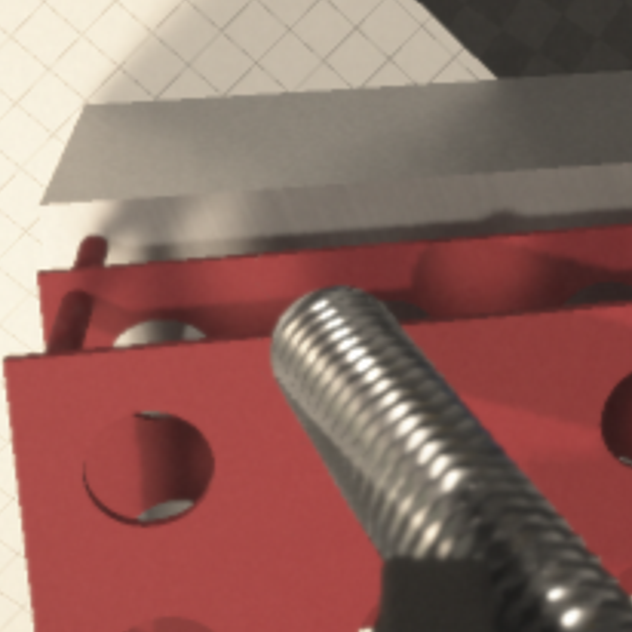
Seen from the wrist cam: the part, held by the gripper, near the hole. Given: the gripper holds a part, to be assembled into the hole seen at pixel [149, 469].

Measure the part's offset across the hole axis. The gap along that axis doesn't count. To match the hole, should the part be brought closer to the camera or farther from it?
Farther
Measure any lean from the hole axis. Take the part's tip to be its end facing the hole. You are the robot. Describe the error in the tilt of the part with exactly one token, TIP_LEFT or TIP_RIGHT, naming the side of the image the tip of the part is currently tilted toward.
TIP_LEFT
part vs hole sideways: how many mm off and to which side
22.8 mm, right
